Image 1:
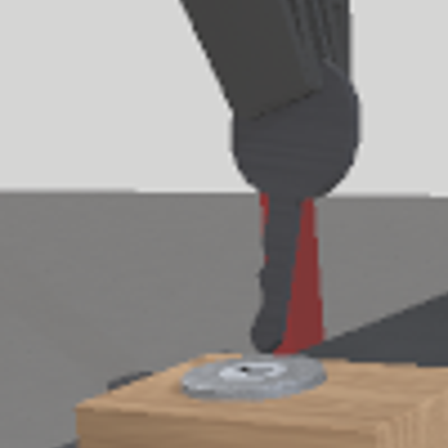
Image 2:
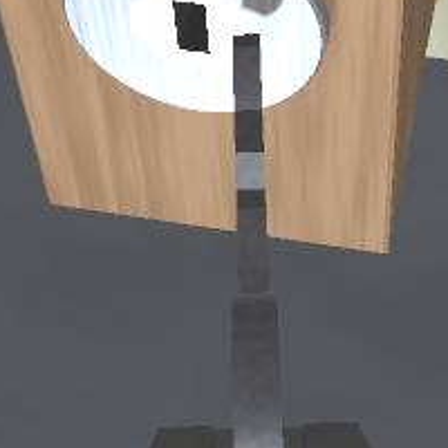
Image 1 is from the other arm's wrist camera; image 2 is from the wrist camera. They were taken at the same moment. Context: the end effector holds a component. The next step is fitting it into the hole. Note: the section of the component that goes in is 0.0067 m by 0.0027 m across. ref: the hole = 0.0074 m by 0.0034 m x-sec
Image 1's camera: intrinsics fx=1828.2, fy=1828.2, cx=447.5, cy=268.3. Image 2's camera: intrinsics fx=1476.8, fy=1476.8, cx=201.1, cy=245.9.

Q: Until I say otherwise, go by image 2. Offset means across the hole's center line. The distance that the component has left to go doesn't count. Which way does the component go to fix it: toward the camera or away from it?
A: Away from the camera, 2.9 mm.

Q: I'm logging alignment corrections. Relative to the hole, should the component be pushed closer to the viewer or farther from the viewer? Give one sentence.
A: It should be pushed farther from the viewer.

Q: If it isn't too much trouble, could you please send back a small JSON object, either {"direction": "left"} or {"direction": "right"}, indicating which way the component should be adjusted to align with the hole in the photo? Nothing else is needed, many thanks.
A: {"direction": "left"}

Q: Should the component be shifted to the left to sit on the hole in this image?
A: Yes

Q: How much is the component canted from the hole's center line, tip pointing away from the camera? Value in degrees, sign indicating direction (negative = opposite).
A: -3

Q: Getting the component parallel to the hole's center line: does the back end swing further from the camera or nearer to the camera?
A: nearer

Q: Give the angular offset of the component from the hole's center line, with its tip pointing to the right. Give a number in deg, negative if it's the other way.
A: -14

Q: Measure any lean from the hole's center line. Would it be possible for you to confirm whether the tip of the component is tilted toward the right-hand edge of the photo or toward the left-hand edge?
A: It is tilted toward the left-hand edge.

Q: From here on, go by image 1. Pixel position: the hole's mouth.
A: (252, 371)

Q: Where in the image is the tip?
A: (264, 353)

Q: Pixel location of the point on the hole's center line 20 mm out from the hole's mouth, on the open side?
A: (244, 267)

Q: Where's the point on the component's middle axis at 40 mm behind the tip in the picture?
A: (292, 146)

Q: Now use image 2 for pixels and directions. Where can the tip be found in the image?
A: (246, 40)

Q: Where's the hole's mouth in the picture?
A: (191, 27)

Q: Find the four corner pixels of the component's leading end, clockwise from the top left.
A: (232, 34), (259, 33), (259, 45), (232, 46)

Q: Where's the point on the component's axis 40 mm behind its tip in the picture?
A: (257, 420)

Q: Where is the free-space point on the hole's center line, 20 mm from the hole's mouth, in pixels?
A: (143, 184)

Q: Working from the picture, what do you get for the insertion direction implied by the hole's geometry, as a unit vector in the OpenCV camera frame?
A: [0.22, -0.82, 0.53]

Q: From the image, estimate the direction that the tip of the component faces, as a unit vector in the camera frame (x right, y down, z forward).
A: [-0.01, -0.88, 0.47]

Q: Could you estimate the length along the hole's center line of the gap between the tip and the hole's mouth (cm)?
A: 0.20 cm

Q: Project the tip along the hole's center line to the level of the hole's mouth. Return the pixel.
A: (250, 24)

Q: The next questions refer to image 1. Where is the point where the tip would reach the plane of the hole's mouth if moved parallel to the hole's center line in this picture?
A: (264, 363)

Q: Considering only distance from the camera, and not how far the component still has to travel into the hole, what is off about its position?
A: It is too far from the camera

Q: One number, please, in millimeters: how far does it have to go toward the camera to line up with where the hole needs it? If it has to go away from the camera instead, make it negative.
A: +5.8 mm
